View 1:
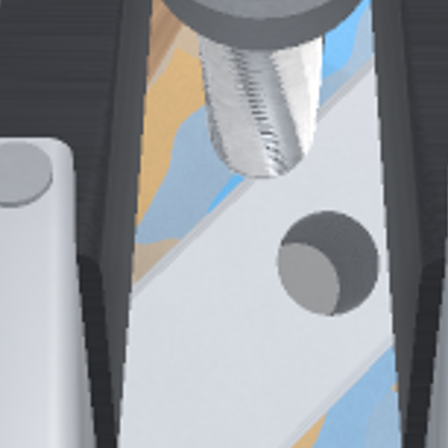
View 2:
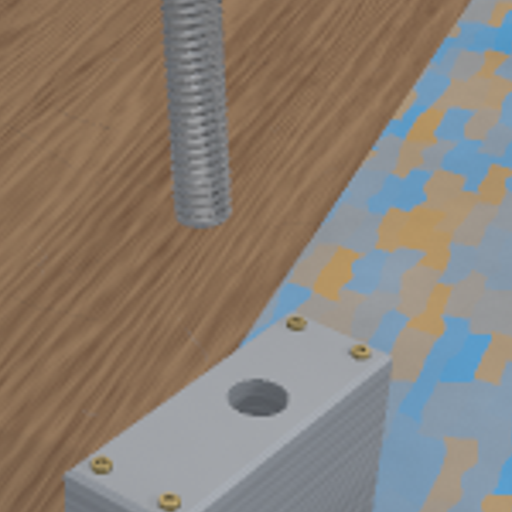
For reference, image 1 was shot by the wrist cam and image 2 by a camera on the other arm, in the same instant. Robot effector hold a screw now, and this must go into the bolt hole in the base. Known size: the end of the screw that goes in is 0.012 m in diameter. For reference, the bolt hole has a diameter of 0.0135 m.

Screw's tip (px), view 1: (260, 128)
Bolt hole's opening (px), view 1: (328, 262)
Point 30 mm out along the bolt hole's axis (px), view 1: (357, 240)
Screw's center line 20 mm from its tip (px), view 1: (261, 83)
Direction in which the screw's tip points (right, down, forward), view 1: [0.03, 0.37, 0.93]
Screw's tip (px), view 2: (203, 216)
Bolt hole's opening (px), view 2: (258, 397)
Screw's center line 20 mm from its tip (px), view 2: (198, 123)
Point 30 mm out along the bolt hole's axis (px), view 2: (266, 279)
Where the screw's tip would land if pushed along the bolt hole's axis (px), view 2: (197, 370)
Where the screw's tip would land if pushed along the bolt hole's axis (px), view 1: (239, 175)
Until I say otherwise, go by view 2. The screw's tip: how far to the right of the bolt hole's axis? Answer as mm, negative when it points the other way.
-13.6
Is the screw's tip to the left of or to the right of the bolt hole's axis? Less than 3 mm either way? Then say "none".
Left
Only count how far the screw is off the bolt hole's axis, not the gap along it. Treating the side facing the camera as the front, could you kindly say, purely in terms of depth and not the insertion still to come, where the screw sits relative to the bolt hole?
Behind it
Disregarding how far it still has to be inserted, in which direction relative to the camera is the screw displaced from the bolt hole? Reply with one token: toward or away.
away
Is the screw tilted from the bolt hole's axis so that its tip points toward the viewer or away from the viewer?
Toward
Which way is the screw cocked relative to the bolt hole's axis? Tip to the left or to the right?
Right
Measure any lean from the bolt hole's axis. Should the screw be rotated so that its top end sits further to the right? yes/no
yes
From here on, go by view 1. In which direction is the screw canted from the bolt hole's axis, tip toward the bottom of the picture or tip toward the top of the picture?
Down
